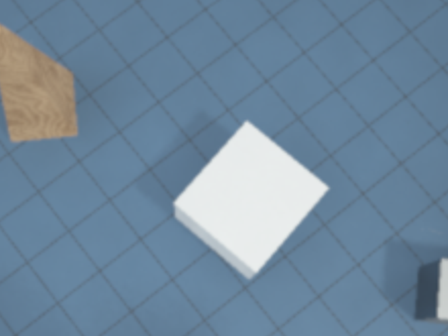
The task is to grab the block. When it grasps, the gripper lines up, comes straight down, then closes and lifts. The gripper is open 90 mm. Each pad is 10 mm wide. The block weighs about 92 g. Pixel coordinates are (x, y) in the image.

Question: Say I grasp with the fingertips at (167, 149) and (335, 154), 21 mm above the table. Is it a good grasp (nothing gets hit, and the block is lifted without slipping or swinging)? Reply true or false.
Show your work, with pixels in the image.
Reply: Way in: clear.
The fingers overlap it by 12 mm from their tips.
They meet a corner or a slope.
That's too steep for friction to hold.
Answer: false
